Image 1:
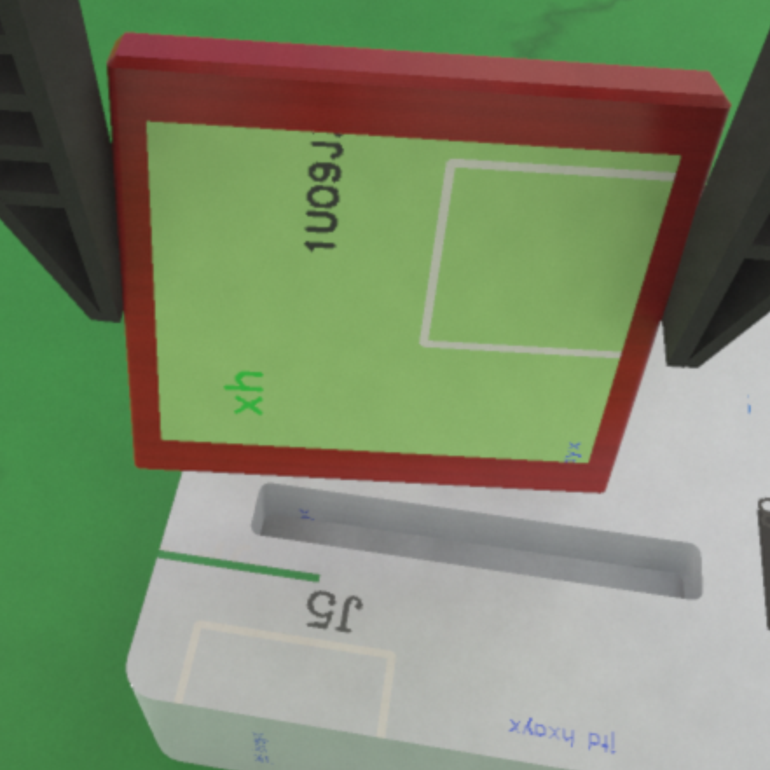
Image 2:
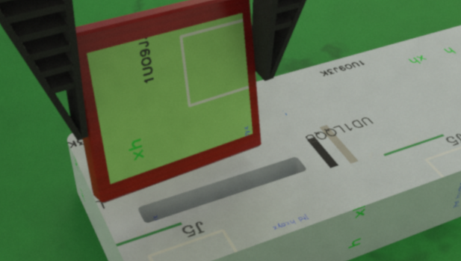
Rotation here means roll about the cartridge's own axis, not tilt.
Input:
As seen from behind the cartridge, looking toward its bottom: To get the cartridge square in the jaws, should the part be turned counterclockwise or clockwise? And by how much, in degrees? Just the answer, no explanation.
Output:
clockwise, 4.7°

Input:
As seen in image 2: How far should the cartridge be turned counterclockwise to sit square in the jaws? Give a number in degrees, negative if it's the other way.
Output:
-4.7
